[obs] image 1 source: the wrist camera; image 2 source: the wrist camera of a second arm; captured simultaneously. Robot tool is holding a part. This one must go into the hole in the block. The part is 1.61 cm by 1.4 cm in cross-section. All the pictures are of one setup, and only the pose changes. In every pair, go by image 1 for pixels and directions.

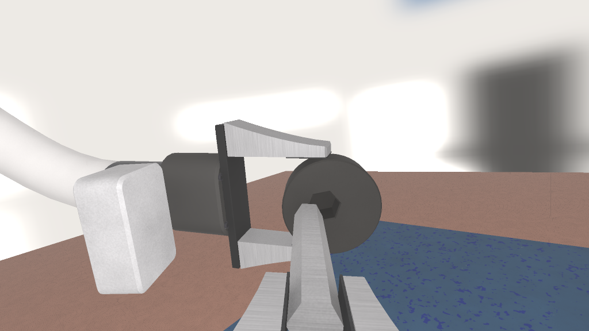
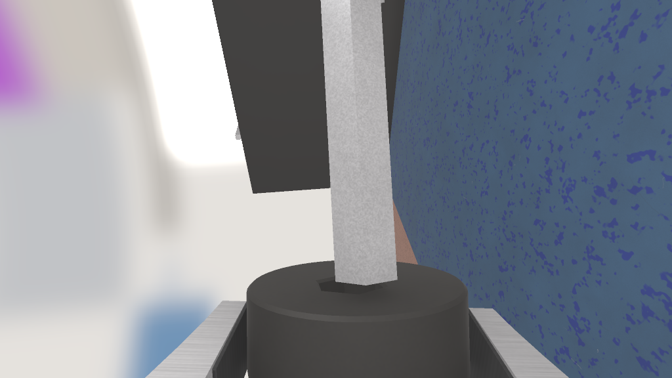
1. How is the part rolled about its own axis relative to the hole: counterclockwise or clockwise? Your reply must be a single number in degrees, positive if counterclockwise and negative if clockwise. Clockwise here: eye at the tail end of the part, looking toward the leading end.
-14.6

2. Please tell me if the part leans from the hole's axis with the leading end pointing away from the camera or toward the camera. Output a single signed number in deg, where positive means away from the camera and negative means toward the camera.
2.0
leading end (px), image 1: (308, 215)
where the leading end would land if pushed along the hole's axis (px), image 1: (308, 212)
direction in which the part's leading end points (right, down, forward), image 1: [0.02, -0.17, 0.98]

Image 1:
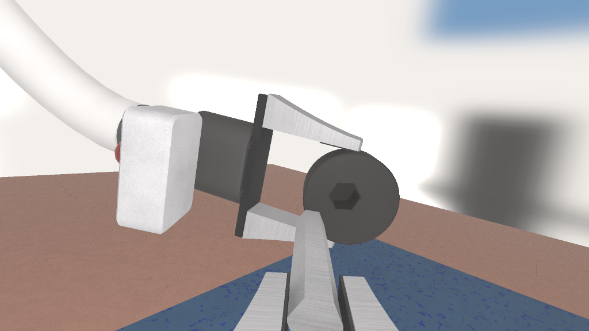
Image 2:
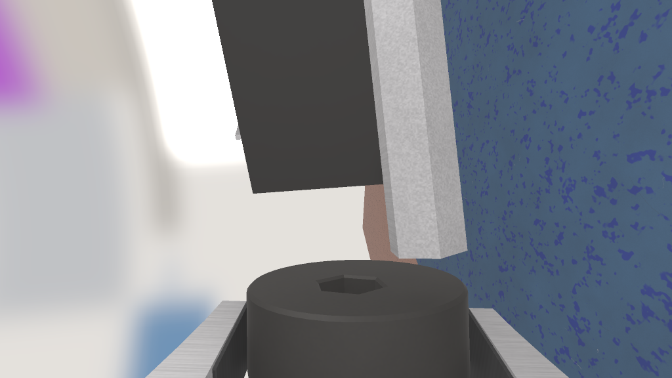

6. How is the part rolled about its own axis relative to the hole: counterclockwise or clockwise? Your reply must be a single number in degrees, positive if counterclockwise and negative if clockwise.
-6.8

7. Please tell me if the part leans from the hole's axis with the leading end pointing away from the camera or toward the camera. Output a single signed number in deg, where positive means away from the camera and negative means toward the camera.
5.2
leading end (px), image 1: (310, 222)
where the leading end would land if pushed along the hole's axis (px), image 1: (310, 215)
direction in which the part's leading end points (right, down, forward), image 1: [0.04, -0.12, 0.99]
